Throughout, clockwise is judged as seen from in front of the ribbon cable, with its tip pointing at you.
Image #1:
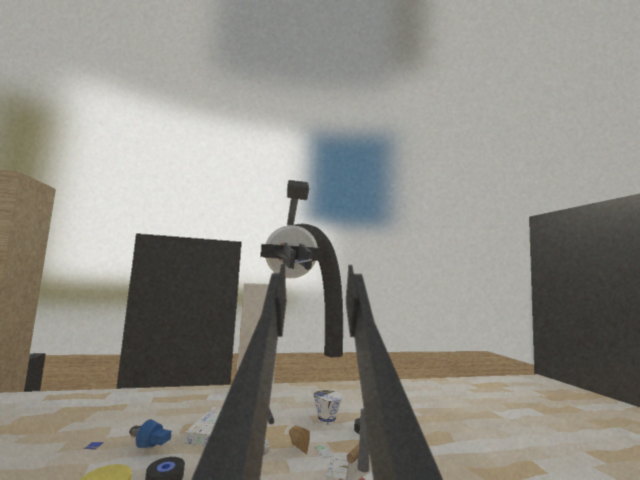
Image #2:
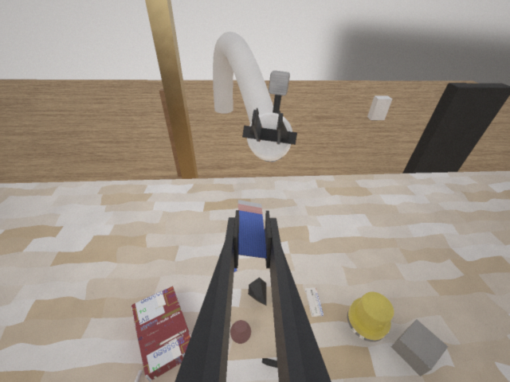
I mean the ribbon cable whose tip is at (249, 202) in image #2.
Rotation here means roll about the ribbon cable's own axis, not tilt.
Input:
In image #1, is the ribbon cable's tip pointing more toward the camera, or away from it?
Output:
Toward
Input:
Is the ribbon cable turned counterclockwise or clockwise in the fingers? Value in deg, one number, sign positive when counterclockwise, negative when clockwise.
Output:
15
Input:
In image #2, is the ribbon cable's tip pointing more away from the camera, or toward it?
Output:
Away
